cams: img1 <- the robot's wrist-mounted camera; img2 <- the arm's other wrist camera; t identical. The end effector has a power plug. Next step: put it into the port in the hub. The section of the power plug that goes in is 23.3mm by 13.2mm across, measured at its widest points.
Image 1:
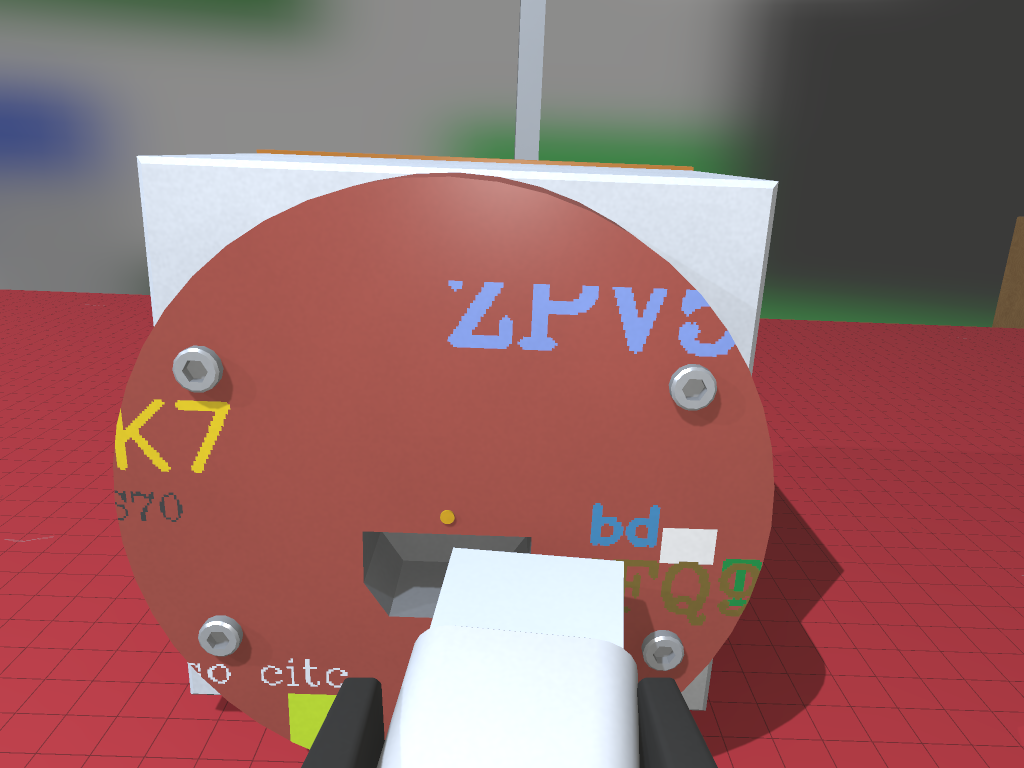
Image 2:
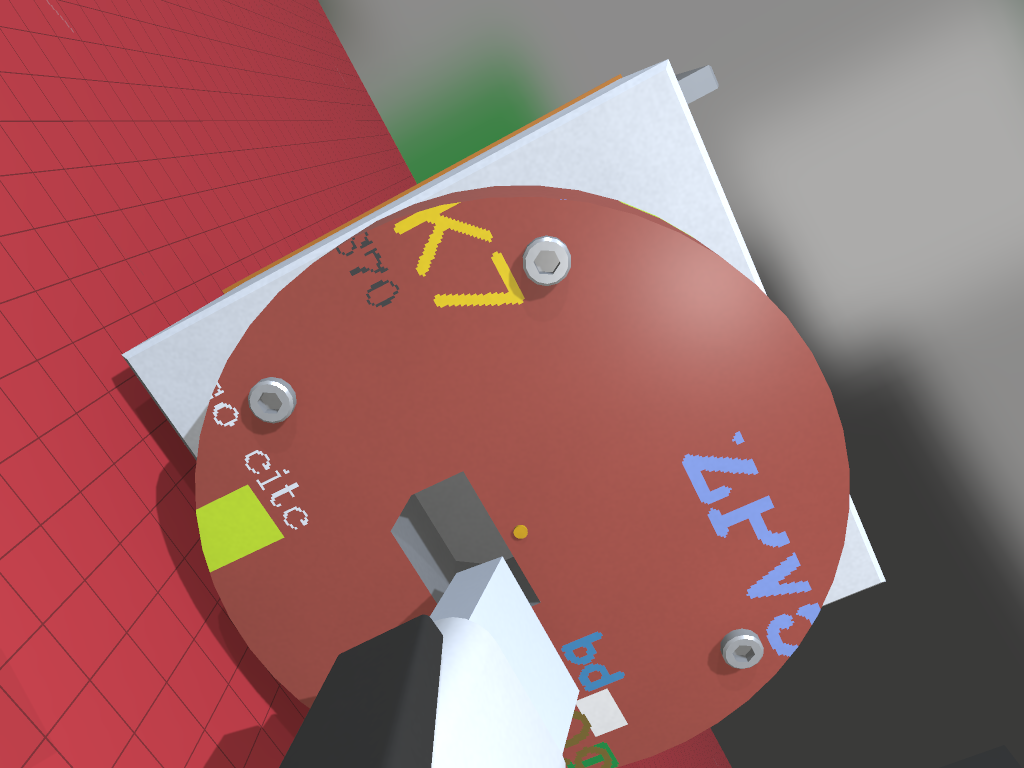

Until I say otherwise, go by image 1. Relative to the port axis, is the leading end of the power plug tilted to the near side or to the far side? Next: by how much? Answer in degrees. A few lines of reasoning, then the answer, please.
Leading end at (537, 588)
20 mm back along its center line: (520, 711)
If it were straight, that would be at (543, 685)
The difference has a component of 31.0 px to the far side
At about 7.16 px/mm, that's 31.0 / 7.16 = 4.3 mm
Its tail end leans asin(4.3 / 20) = 12° that way, so its leading end points to the near side
=> near side, 12°
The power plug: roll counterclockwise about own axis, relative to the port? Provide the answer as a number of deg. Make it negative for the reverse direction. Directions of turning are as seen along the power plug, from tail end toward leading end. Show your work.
Across its leading end, its midline runs from (455, 581) to (620, 595)
Matched to the port, that would run from (455, 579) to (620, 598)
So it's rolled about 2° counterclockwise
=> 2
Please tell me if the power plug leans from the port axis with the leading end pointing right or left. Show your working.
Leading end at (537, 588)
20 mm back along its center line: (520, 711)
If it were straight, that would be at (543, 685)
The difference has a component of 21.0 px left
At about 8.57 px/mm, that's 21.0 / 8.57 = 2.5 mm
Its tail end leans asin(2.5 / 20) = 7° that way, so its leading end points right
=> right
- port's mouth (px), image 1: (446, 577)
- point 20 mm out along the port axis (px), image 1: (433, 668)
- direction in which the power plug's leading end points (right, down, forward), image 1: [0.13, -0.48, 0.86]
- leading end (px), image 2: (503, 636)
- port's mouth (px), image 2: (460, 557)
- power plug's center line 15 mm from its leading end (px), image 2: (470, 708)
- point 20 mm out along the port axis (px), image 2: (447, 649)
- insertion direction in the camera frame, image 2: [0.02, -0.33, 0.95]
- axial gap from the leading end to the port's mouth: 2.5 mm
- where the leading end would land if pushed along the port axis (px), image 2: (503, 624)
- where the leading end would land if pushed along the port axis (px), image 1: (536, 578)
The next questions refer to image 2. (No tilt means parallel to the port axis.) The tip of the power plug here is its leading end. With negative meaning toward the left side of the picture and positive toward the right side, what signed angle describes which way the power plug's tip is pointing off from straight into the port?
+14°
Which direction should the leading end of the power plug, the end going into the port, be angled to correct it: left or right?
left
